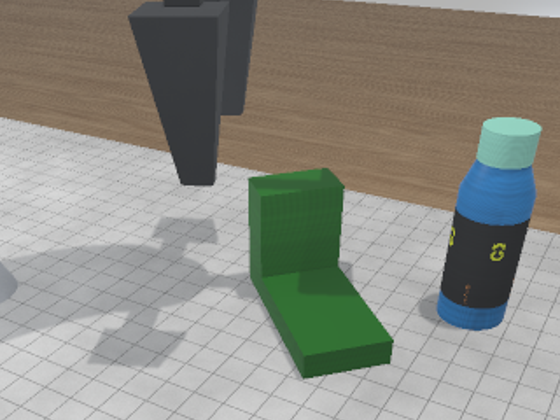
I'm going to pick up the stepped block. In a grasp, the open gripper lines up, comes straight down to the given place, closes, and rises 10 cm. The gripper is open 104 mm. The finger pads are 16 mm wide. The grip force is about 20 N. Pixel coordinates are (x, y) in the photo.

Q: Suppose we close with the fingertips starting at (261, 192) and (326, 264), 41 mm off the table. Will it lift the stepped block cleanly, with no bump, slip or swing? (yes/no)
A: yes
